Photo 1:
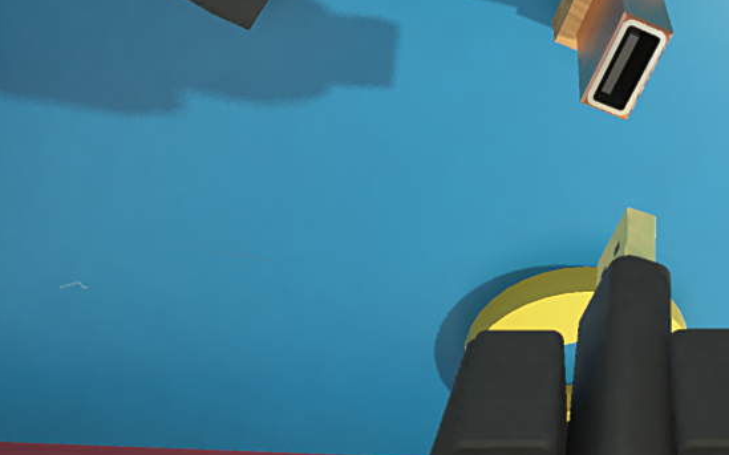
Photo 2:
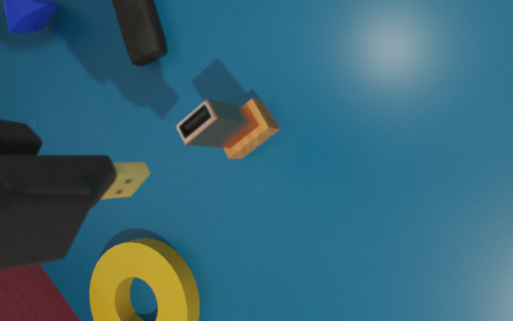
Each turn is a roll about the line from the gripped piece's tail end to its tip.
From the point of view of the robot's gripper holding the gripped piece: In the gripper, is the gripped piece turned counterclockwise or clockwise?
clockwise
